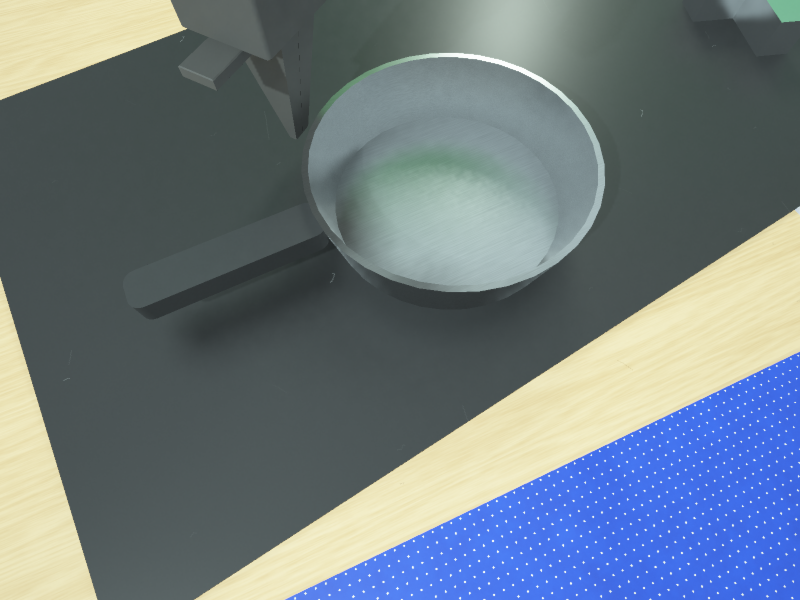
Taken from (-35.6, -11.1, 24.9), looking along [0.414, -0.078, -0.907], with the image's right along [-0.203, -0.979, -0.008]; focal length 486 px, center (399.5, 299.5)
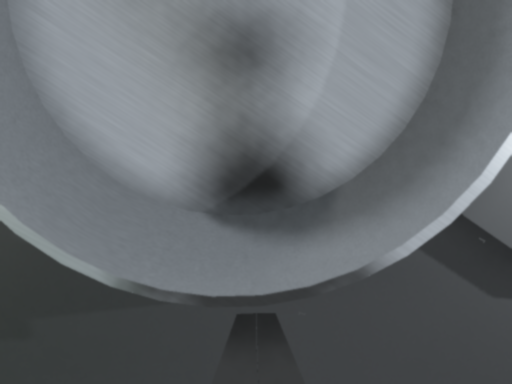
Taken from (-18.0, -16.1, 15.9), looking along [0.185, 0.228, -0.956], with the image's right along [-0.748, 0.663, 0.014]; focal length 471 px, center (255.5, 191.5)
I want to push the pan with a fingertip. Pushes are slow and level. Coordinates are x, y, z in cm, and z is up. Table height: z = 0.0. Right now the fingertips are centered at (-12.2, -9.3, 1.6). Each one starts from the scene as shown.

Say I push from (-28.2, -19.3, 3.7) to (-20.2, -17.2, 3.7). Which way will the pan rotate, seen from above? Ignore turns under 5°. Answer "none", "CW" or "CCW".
none

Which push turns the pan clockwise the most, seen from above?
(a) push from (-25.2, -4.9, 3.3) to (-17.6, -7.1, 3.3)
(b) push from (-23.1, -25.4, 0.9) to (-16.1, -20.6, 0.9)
(a)

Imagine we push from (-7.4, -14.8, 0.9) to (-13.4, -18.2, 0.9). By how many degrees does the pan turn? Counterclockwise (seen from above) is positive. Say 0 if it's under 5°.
-14

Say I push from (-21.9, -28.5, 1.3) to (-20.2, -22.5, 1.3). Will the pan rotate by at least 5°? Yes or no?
No

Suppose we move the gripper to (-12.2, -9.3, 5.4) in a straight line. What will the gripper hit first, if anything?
Nothing

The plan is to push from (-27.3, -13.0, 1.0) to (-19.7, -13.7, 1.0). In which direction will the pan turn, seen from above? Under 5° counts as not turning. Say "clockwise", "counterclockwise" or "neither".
clockwise

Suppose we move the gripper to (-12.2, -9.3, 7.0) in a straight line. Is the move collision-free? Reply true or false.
true

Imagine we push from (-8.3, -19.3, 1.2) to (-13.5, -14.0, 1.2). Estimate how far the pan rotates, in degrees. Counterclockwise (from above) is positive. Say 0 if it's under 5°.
25
